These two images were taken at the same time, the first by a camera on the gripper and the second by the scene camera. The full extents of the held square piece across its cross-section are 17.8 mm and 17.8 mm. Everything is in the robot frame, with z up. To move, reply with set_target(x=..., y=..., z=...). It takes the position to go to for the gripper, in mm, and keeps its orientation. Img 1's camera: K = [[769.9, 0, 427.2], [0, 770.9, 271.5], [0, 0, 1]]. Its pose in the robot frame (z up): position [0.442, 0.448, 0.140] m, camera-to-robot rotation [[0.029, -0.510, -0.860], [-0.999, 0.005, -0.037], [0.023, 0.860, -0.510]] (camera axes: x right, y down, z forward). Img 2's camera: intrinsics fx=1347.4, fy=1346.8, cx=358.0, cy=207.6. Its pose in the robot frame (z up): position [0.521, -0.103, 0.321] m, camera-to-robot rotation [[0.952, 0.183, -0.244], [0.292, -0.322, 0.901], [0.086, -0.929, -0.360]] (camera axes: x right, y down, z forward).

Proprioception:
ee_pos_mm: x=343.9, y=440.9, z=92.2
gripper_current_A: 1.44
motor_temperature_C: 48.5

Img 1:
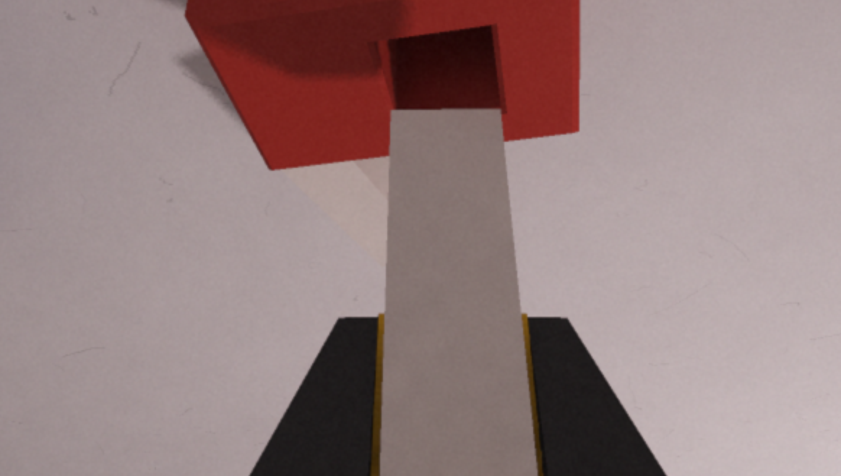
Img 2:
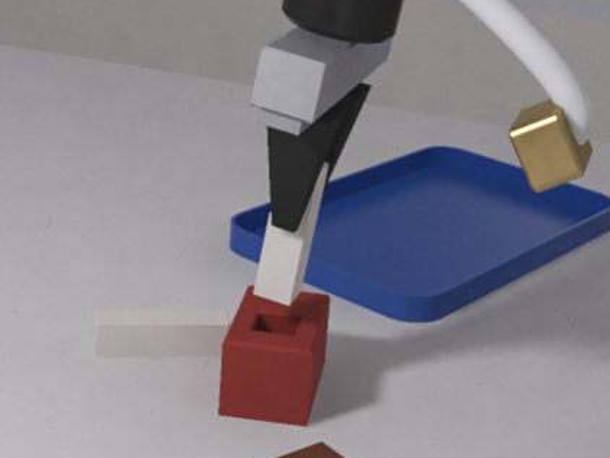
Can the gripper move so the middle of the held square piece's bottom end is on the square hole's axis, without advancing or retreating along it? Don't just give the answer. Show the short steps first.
Now at x=343.9, y=440.9, z=92.2
Move by x=0.8, y=0.2, z=0.0
x: 343.9 + 0.8 = 344.7
y: 440.9 + 0.2 = 441.1
z: 92.2 + 0.0 = 92.2
Answer: set_target(x=344.7, y=441.1, z=92.2)
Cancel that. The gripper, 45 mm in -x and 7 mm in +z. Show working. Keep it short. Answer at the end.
Now at x=343.9, y=440.9, z=92.2
Move by x=-45.0, y=0.0, z=7.0
x: 343.9 - 45.0 = 298.9
y: 440.9 + 0.0 = 440.9
z: 92.2 + 7.0 = 99.2
Answer: set_target(x=298.9, y=440.9, z=99.2)
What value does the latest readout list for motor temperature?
48.5 C
